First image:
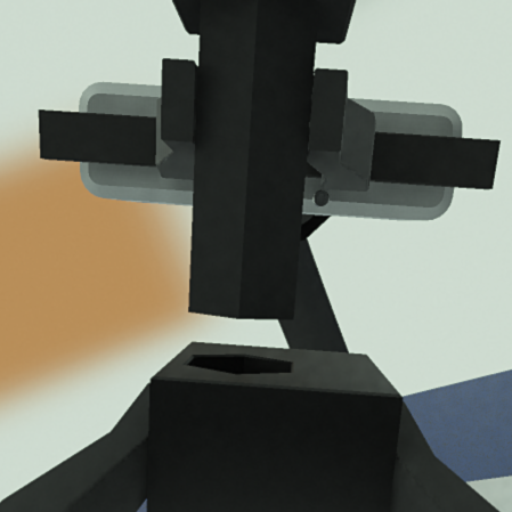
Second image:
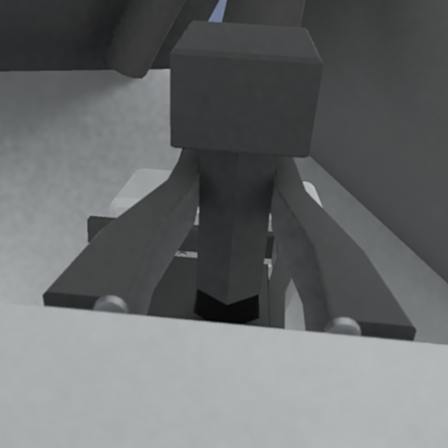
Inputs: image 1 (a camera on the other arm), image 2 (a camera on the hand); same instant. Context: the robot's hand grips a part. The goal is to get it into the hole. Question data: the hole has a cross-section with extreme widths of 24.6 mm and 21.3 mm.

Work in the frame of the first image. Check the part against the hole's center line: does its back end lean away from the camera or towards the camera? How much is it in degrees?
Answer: 0°
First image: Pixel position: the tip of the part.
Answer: (242, 313)
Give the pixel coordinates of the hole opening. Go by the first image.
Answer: (240, 363)
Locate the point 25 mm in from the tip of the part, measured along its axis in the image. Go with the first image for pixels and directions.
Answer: (250, 184)
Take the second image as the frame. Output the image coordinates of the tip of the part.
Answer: (229, 277)
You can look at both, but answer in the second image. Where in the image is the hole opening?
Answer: (226, 300)
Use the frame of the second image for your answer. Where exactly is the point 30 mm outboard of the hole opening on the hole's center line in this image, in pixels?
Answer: (232, 231)
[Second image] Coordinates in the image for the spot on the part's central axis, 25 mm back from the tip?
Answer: (233, 216)
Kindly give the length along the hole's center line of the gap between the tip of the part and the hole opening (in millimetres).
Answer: 10.4
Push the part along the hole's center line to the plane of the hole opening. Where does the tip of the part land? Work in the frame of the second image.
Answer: (227, 300)
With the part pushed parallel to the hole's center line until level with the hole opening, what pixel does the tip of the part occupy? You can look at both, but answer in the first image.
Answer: (239, 363)
